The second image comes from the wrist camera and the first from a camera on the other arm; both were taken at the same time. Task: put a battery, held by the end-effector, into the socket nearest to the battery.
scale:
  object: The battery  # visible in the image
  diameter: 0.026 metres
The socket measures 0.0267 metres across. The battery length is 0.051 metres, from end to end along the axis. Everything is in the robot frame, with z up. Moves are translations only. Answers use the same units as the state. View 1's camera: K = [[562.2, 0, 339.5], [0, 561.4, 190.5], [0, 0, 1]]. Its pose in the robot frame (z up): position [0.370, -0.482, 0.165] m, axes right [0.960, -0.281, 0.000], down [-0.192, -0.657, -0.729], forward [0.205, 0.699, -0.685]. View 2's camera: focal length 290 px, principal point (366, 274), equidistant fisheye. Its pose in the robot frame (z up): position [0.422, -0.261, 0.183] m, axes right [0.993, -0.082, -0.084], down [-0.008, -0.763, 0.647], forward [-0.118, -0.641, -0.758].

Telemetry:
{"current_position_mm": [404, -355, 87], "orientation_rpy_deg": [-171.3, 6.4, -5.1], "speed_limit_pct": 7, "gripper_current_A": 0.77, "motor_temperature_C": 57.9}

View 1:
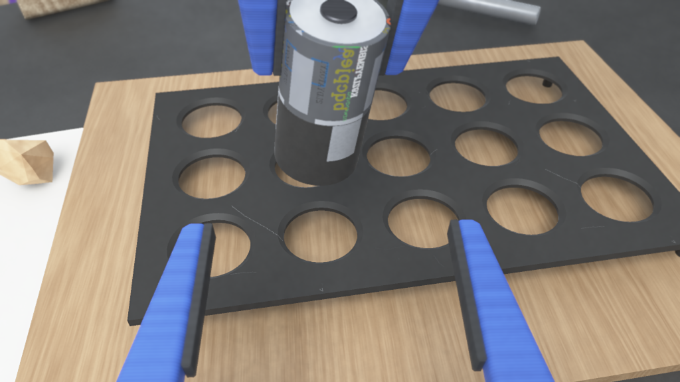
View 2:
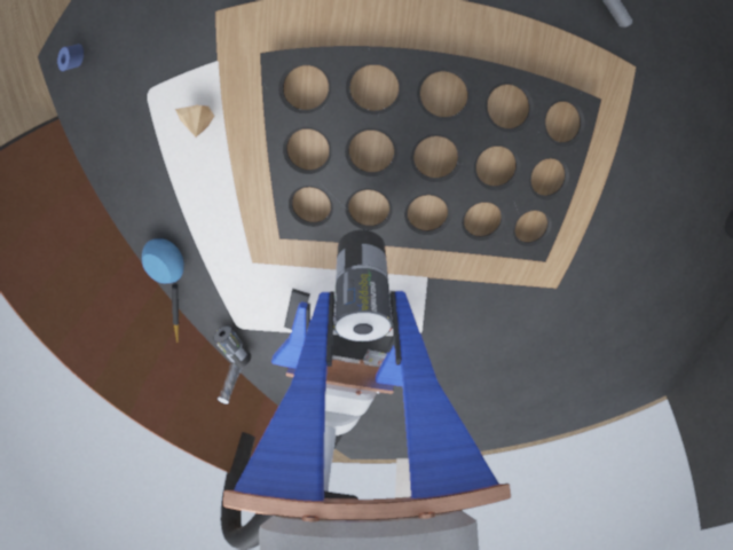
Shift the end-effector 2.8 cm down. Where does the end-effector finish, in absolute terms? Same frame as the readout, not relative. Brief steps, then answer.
Now at [404, -355, 87]
Move by [0, 0, -28]
x: 404 + 0 = 404
y: -355 + 0 = -355
z: 87 - 28 = 59
=> [404, -355, 59]
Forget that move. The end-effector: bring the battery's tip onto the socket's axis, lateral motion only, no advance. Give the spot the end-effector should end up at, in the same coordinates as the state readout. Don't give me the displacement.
[405, -352, 87]
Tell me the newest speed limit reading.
7%
